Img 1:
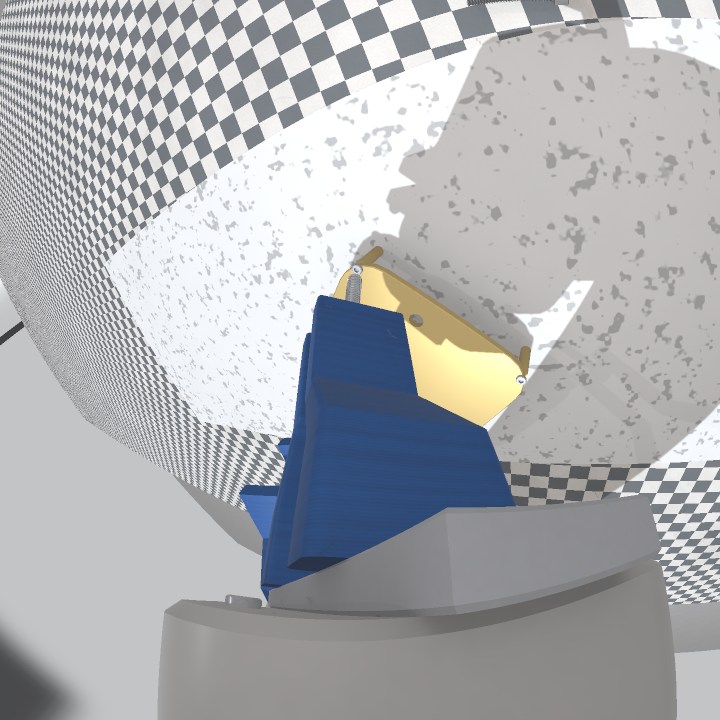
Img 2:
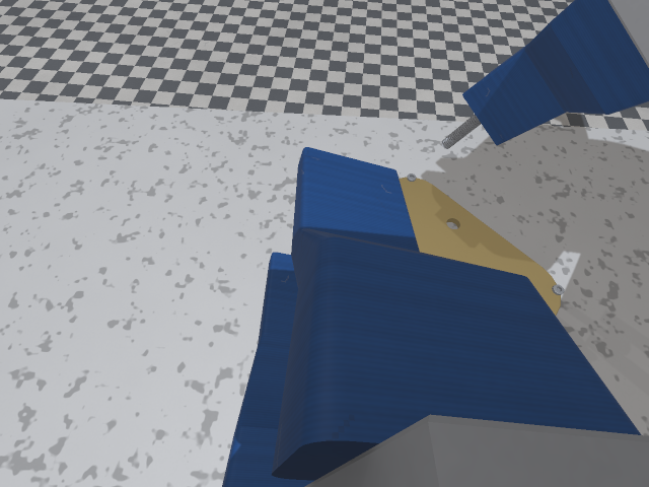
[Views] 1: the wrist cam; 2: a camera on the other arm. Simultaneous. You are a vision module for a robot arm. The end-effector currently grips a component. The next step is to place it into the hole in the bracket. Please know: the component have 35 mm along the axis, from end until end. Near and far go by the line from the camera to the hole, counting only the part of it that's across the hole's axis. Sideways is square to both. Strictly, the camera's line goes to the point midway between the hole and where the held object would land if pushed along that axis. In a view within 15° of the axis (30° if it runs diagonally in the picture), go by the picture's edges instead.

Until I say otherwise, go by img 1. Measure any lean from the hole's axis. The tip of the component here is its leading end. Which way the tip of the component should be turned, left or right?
It should be turned to the right.
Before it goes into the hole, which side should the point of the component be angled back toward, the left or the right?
It should be angled back toward the right.
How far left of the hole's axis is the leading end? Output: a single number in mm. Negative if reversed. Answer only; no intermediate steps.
27.7
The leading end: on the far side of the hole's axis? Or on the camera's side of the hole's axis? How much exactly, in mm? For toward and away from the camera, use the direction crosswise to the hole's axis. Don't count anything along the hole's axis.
camera's side, 12.5 mm
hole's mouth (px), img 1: (416, 320)
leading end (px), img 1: (354, 279)
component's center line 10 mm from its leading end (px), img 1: (353, 295)
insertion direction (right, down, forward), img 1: [0.46, -0.57, 0.69]
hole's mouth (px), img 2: (453, 223)
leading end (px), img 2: (445, 144)
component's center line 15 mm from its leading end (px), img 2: (468, 126)
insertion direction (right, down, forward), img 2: [-0.02, 0.51, 0.86]
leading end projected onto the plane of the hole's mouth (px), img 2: (432, 175)
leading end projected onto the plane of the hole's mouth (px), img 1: (378, 257)
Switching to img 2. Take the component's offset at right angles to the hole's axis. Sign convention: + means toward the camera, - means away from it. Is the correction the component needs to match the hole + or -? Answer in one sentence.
The correction is +.
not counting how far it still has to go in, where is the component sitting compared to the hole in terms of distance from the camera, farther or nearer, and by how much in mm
farther, 23.4 mm
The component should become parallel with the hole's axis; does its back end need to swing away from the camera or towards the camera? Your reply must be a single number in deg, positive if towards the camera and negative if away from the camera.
-2
